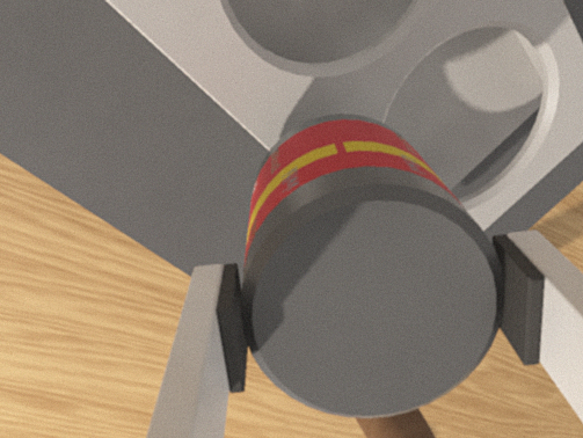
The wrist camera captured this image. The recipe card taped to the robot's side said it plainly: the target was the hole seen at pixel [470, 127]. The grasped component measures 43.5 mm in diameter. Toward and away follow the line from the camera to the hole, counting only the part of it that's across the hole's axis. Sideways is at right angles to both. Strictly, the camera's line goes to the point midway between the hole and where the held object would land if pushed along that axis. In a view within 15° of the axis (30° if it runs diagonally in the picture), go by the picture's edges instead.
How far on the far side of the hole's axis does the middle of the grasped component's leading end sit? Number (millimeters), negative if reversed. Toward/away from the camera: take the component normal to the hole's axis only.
-29.5
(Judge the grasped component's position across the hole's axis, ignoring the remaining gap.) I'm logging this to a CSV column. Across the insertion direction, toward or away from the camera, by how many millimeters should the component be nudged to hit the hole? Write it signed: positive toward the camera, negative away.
-29.5
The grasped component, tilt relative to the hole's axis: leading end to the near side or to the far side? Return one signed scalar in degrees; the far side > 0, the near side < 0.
23
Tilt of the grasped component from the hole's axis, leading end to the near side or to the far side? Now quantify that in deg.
far side, 23°
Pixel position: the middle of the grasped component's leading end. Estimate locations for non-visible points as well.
(338, 200)
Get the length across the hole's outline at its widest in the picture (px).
204 px
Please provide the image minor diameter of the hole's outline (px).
140 px
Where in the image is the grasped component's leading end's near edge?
(279, 149)
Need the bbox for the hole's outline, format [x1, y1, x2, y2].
[384, 29, 552, 210]
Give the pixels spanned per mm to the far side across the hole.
2.6
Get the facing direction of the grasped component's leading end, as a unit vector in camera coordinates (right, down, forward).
[0.01, -0.42, 0.91]
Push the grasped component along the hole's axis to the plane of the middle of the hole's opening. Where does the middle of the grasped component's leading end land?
(316, 175)
